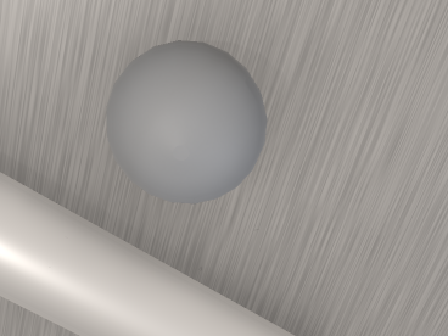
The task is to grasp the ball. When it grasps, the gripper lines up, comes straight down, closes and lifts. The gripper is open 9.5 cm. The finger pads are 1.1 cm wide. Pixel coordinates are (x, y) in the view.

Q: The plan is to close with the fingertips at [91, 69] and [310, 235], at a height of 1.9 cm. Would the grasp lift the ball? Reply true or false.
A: true
